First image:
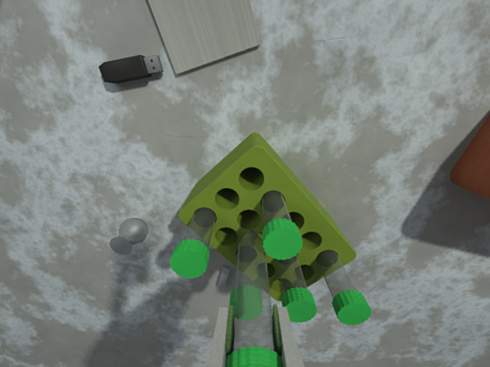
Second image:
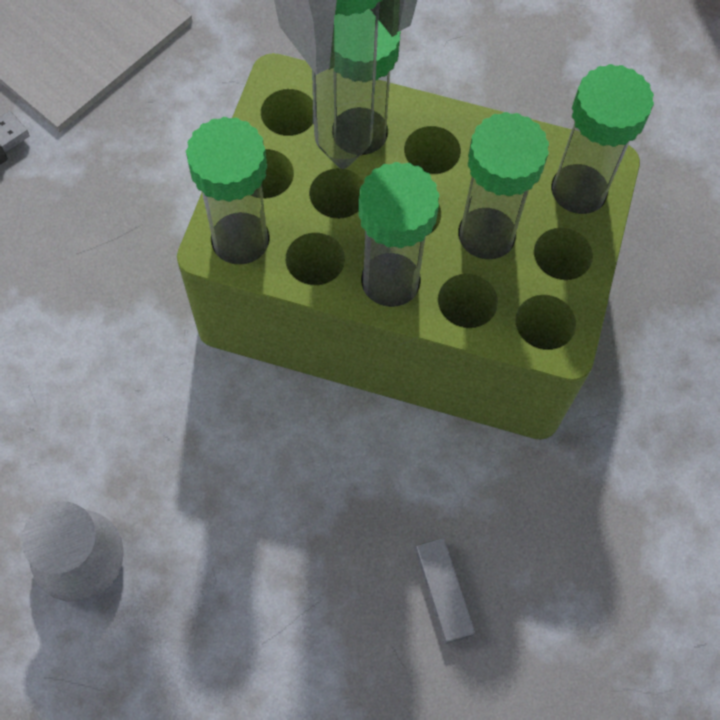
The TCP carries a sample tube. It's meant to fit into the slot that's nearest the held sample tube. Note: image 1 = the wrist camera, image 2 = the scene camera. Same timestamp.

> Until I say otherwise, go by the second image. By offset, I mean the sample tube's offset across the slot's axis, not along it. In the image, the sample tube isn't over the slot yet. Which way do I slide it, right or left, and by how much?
Left, 1.5 mm

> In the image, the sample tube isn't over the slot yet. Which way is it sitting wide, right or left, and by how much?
Right, 1.5 mm

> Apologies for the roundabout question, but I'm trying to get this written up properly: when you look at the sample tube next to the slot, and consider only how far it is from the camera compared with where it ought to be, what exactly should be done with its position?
Move it closer to the camera

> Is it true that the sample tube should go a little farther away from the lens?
No
